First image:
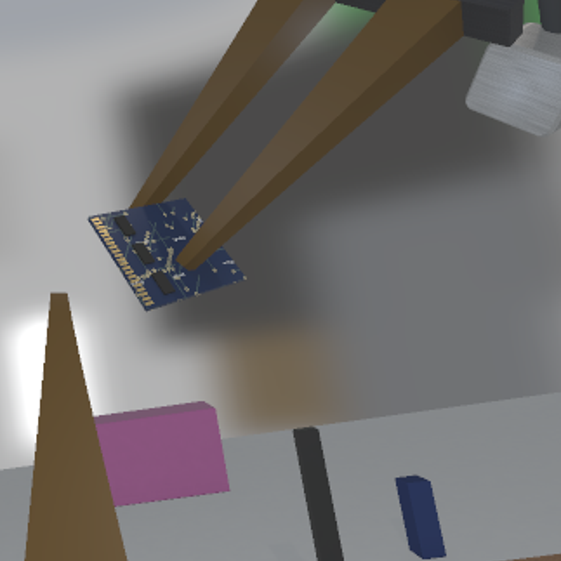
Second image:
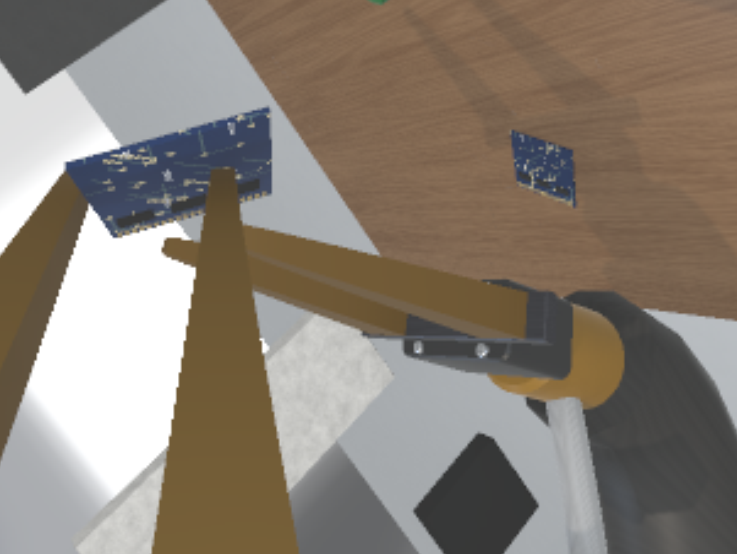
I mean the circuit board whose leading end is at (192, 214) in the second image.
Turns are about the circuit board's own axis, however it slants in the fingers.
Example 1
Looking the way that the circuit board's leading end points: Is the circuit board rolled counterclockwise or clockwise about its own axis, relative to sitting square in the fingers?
Counterclockwise
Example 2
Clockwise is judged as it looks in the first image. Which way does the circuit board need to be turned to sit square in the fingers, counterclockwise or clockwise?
Counterclockwise
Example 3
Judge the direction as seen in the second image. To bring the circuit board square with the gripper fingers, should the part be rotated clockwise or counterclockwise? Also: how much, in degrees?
Clockwise, 18.2 degrees
